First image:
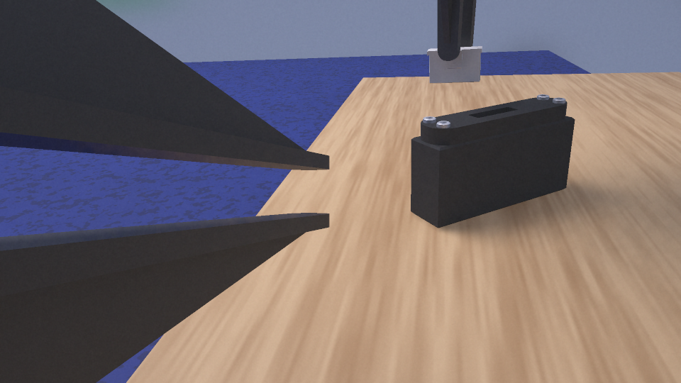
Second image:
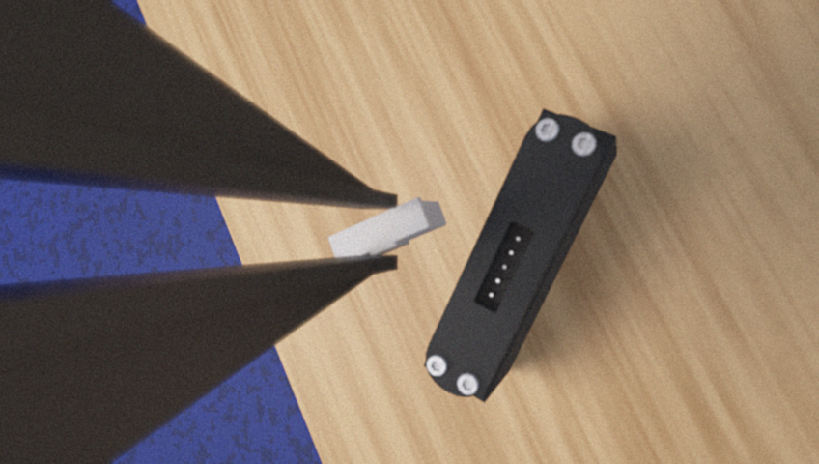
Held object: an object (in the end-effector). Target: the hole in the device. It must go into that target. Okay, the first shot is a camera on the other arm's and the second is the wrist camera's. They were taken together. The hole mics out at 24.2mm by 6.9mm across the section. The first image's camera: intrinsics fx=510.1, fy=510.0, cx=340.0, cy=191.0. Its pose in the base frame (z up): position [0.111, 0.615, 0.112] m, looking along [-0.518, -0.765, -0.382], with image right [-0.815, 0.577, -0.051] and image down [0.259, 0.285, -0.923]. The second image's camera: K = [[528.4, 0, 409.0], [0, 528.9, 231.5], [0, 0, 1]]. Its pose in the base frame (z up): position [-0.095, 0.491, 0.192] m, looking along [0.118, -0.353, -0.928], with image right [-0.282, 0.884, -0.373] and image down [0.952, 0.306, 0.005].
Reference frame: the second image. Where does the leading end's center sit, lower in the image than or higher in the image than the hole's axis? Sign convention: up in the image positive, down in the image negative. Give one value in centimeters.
1.29
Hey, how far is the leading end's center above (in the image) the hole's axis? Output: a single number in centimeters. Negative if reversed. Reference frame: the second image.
1.29
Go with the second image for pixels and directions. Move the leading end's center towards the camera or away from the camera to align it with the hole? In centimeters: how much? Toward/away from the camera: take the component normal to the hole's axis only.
towards, 2.28 cm
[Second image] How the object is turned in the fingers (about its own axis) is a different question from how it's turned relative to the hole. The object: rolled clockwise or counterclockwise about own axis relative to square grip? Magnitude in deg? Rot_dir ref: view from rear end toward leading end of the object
counterclockwise, 21°
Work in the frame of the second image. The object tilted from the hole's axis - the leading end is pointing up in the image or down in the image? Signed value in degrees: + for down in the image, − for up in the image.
-2
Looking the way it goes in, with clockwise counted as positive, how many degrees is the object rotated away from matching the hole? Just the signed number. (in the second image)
+44
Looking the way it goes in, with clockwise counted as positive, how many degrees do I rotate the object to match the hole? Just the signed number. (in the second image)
-44
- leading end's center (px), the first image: (454, 81)
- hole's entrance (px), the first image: (493, 112)
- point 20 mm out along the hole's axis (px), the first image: (496, 67)
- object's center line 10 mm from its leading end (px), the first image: (454, 60)
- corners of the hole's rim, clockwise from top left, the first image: (467, 114), (507, 106), (518, 109), (478, 117)
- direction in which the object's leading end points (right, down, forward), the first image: [0.09, 0.91, 0.40]
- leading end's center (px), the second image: (403, 229)
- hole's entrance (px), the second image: (503, 267)
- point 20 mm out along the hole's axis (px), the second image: (485, 273)
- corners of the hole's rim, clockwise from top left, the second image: (511, 220), (535, 231), (495, 314), (472, 301)
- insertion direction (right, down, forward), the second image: [0.37, 0.00, 0.93]
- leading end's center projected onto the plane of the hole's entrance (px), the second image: (417, 229)
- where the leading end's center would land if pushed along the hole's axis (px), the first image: (454, 102)
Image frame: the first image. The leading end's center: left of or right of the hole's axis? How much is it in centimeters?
left, 1.84 cm
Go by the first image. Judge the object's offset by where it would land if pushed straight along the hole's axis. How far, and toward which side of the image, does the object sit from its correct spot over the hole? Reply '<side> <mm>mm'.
left 18.4mm
